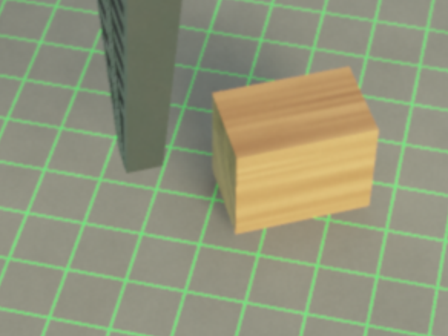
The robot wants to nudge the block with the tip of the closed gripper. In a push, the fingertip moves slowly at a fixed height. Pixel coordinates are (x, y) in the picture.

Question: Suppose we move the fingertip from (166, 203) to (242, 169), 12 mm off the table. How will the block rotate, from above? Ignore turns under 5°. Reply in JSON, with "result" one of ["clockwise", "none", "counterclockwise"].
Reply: {"result": "none"}
